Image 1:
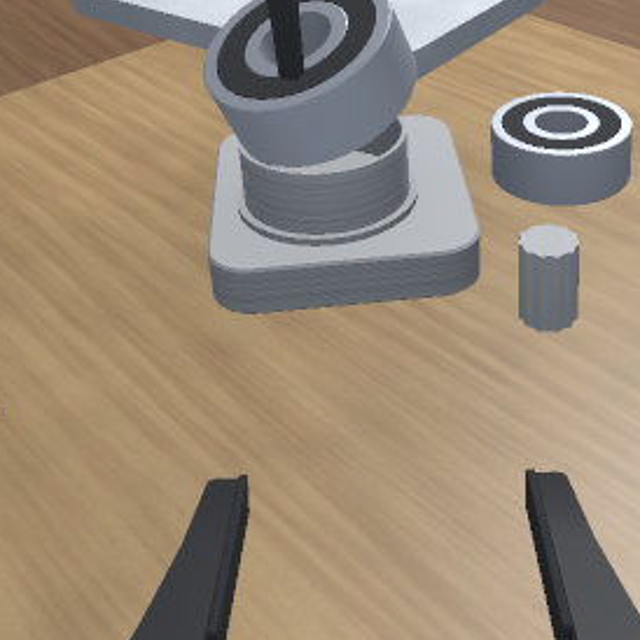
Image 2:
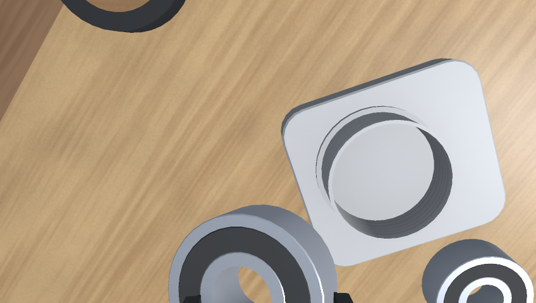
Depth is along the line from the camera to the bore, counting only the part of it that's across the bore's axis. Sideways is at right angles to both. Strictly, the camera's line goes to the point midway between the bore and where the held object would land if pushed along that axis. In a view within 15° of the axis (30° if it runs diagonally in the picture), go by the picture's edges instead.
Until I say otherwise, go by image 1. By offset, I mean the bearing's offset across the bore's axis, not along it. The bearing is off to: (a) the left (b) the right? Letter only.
b

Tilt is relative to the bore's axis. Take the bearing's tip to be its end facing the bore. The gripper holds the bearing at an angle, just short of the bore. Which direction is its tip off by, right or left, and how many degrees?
Right, 18 degrees

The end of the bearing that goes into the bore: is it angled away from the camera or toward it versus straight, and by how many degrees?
Away from the camera, 16°

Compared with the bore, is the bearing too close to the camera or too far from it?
Too close

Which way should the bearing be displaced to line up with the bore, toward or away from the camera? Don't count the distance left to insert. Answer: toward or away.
away

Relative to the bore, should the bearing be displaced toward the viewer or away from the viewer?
Away from the viewer
